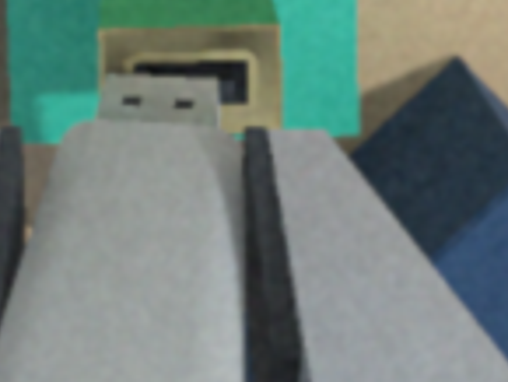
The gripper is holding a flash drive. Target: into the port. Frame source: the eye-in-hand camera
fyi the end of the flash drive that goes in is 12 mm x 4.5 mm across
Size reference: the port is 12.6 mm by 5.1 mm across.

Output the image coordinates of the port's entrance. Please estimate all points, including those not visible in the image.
[191, 83]

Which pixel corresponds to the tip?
[162, 95]

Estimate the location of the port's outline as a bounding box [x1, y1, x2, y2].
[132, 58, 249, 107]

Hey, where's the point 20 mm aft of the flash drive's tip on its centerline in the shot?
[143, 207]

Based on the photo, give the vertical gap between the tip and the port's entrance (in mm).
3.7

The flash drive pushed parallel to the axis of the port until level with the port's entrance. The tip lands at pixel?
[161, 80]

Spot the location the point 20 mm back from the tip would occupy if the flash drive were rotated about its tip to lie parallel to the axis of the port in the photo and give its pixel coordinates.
[168, 198]

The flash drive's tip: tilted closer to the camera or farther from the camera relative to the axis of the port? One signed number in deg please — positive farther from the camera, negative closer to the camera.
-2

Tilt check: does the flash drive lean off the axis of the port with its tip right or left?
right

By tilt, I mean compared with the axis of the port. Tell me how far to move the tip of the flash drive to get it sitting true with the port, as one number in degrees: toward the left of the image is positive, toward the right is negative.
6°

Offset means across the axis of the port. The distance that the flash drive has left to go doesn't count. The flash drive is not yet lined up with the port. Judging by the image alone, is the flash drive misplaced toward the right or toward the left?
Toward the left

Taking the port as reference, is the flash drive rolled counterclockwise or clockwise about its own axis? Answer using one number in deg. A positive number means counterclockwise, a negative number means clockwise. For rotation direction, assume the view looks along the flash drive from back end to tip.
-2

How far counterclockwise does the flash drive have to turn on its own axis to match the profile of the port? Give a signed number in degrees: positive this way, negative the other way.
2
